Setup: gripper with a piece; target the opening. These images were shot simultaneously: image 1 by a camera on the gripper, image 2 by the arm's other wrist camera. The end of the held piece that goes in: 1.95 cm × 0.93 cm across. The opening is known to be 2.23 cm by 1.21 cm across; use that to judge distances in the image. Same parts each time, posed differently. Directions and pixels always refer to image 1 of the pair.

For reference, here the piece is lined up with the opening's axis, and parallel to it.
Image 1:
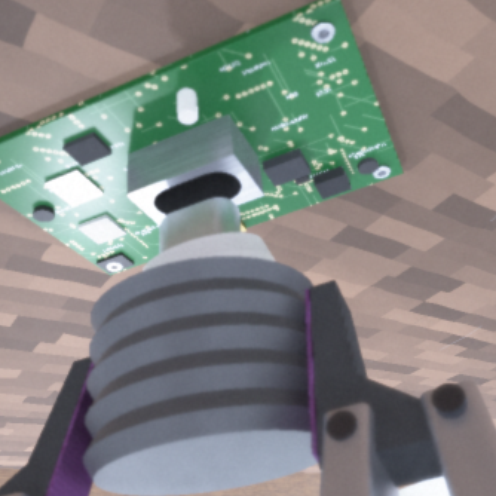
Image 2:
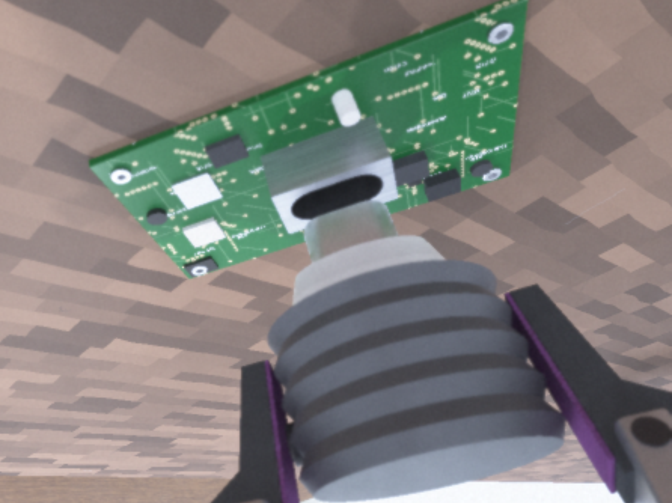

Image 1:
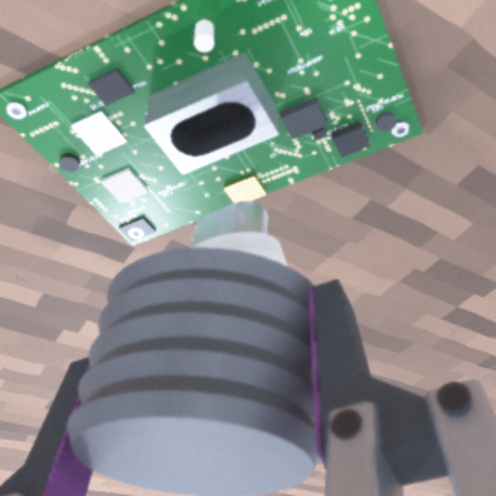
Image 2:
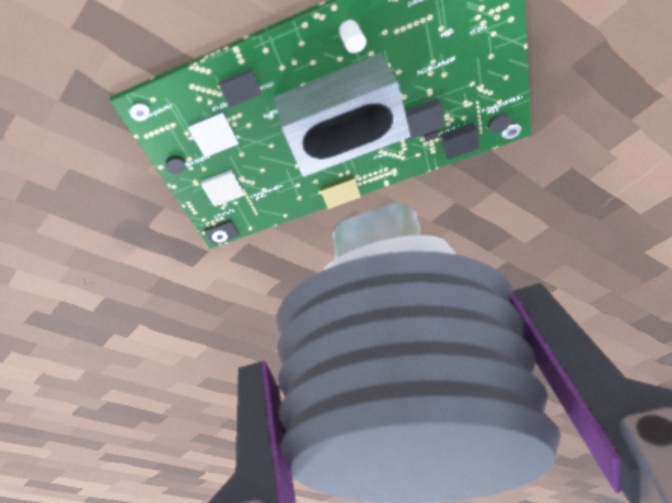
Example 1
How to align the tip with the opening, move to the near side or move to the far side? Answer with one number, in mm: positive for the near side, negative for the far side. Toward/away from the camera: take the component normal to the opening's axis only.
12
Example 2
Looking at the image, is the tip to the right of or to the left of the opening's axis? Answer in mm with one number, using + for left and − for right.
-5
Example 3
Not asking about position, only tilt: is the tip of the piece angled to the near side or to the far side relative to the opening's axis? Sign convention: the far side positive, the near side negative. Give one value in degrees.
-5
